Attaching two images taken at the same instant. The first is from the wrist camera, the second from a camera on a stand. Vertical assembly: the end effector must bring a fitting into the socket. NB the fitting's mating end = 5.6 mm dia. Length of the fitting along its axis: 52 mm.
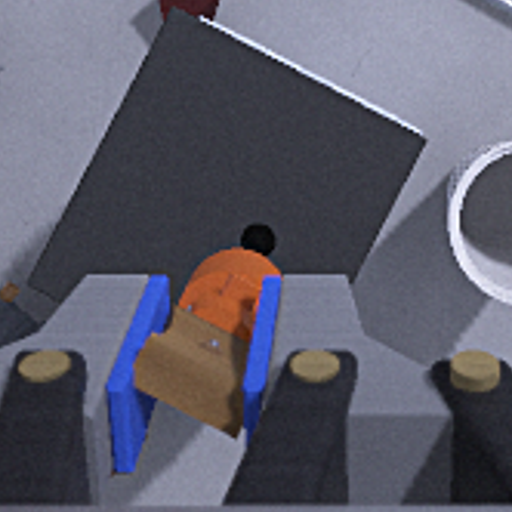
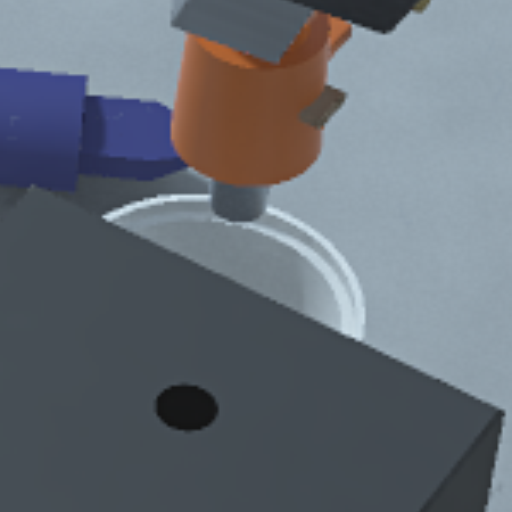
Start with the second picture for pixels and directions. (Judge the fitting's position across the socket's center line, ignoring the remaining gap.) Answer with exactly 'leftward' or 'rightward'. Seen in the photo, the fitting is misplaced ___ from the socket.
rightward

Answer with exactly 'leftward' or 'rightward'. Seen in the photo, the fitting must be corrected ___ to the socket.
leftward

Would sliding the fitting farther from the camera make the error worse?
Yes

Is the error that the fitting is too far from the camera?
Yes
